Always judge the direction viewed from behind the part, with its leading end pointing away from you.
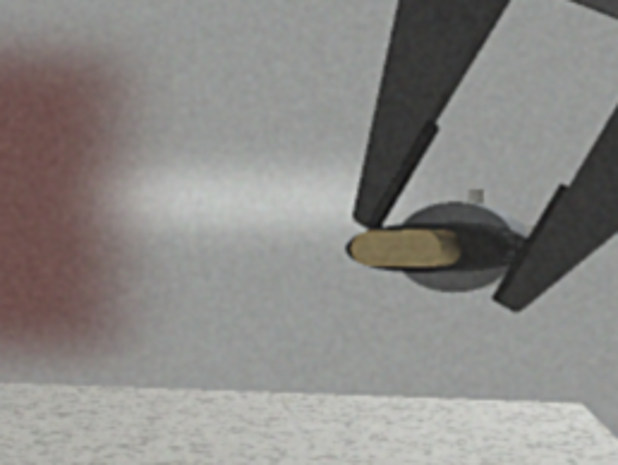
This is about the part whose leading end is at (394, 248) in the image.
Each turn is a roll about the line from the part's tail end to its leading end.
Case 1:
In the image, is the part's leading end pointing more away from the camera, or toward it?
Toward

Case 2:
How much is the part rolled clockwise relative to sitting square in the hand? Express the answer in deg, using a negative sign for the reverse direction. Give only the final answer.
29
